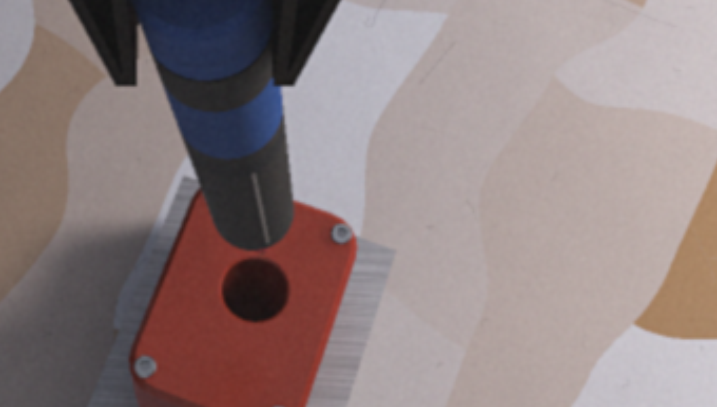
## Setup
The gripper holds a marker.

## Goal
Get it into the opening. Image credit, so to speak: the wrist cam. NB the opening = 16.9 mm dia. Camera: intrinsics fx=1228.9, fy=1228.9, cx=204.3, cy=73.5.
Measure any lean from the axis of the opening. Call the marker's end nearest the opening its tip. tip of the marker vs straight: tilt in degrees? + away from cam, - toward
+6.7°
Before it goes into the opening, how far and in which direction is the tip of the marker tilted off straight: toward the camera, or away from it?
6.7° away from the camera
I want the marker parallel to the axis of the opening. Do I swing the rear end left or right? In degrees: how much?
4.5° right
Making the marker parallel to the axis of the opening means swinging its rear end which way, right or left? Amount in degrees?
4.5° right
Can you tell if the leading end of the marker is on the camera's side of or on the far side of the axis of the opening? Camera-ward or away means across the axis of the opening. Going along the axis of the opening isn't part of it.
Camera's side
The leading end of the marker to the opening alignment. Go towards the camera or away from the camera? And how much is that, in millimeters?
4.9 mm away
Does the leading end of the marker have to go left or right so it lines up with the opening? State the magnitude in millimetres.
0.8 mm left
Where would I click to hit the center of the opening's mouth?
(254, 289)
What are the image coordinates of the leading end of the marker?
(262, 251)
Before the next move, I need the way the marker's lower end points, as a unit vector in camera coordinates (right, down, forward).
[0.09, 0.35, 0.93]
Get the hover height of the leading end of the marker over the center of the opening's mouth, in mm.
45.1
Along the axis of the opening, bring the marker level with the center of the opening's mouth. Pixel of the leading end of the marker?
(255, 308)
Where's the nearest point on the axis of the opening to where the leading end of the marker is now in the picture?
(261, 229)
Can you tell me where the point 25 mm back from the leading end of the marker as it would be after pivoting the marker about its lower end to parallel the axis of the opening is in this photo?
(267, 211)
